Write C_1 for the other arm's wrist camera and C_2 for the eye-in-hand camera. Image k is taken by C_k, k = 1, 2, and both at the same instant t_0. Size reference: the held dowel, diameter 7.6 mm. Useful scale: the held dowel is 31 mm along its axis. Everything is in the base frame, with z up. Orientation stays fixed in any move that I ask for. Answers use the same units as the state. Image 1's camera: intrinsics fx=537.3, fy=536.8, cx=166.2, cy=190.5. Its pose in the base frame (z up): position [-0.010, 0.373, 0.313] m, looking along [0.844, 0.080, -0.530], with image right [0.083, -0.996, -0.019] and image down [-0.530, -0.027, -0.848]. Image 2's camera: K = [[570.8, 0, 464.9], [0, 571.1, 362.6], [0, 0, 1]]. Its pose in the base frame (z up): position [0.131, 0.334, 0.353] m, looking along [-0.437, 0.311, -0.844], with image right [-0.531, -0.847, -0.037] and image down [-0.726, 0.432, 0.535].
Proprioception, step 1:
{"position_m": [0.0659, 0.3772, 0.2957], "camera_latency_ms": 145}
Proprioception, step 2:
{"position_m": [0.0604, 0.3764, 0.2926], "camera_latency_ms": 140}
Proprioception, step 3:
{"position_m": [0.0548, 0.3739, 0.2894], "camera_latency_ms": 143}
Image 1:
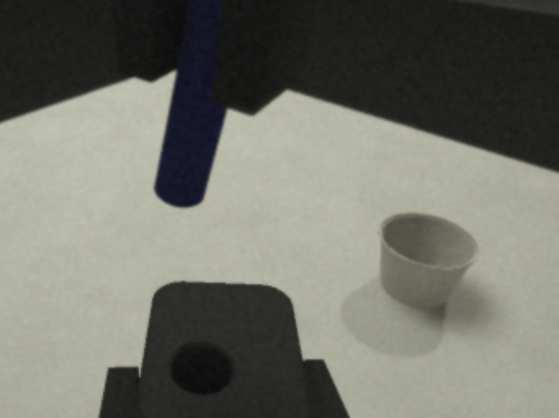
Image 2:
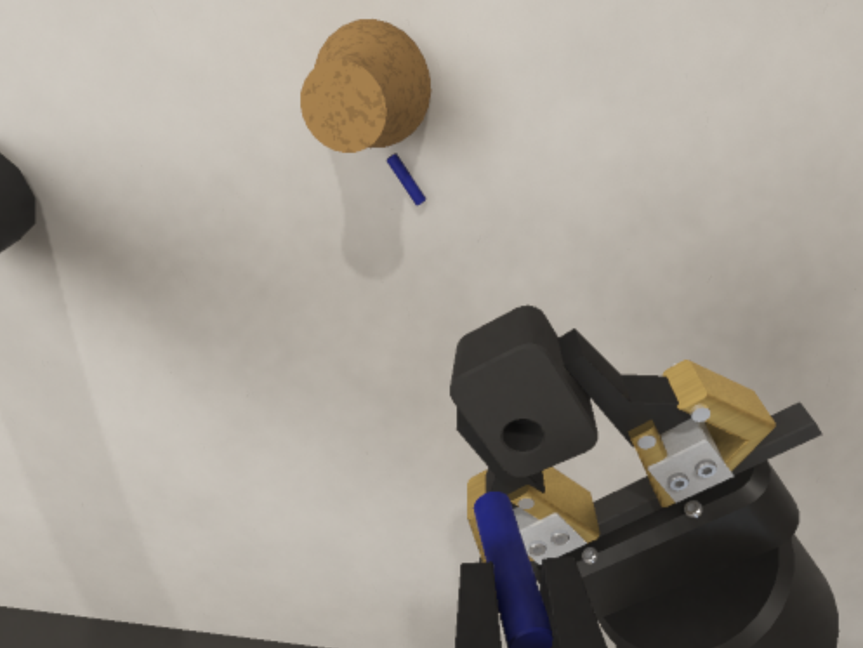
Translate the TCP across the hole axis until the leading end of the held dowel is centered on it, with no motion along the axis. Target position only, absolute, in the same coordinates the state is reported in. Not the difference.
[0.0478, 0.3699, 0.2898]
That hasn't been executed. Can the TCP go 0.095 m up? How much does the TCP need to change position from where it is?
[0.0000, 0.0000, 0.0950]
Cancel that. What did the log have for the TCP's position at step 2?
[0.0604, 0.3764, 0.2926]
